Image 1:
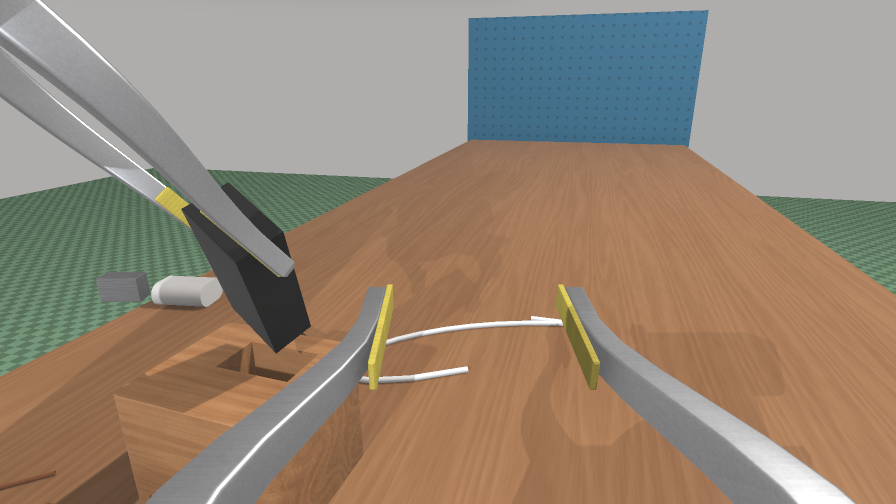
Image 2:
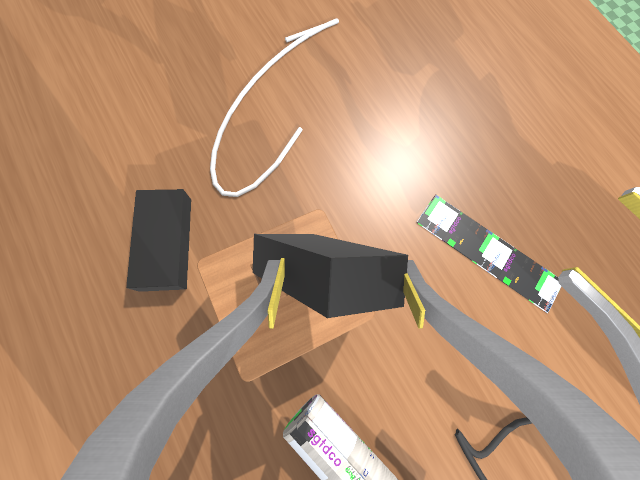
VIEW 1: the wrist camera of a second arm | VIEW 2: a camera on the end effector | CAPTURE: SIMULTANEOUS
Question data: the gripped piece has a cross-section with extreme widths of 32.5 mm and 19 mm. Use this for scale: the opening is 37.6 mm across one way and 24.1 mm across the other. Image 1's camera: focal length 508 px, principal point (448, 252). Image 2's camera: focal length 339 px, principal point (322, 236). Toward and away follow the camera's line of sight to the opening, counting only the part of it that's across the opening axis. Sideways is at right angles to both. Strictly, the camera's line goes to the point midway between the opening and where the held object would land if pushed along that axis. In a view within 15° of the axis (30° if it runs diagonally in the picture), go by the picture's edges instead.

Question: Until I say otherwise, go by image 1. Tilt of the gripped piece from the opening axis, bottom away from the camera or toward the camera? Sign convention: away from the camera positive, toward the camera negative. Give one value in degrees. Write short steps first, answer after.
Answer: If it were straight, the gripped piece would be seen about 66° from end-on
It's seen about 32° from end-on
Its top leans 66 - 32 = 34° toward the camera, so its bottom points away from the camera
So: 34
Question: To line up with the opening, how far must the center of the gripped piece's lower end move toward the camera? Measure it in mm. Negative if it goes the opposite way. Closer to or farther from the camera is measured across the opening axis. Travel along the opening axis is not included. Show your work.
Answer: Bottom at (271, 317), opening at (268, 360)
Gap along the axis ≈ 18.7 mm
Pushed straight in, it lands at (276, 353)
Its miss has a component of 5.2 px away from the camera
Scale that way ≈ 1.05 px/mm
Offset = 5.2 / 1.05 = 5.0 mm
So: 5.0
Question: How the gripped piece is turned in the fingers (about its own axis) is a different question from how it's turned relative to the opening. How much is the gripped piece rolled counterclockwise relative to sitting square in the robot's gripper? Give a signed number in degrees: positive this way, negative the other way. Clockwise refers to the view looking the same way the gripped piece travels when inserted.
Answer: -4
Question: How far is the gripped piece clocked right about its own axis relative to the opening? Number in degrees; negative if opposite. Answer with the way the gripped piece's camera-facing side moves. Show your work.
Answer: Across its bottom, its midline runs from (253, 330) to (288, 304)
Matched to the opening, that would run from (260, 334) to (282, 300)
So it's rolled about 22° left
So: -22
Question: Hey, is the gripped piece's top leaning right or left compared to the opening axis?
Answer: left
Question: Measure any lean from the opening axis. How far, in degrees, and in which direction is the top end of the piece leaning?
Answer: 8° to the left
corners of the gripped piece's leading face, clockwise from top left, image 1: (232, 308), (267, 283), (311, 326), (276, 354)
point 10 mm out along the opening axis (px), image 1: (265, 341)
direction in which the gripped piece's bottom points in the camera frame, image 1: [-0.08, 0.60, 0.80]
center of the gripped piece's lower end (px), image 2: (283, 252)
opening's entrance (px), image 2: (290, 270)
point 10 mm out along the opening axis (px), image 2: (289, 266)
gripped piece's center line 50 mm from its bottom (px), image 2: (339, 272)
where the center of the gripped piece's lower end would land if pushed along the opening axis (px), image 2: (285, 260)
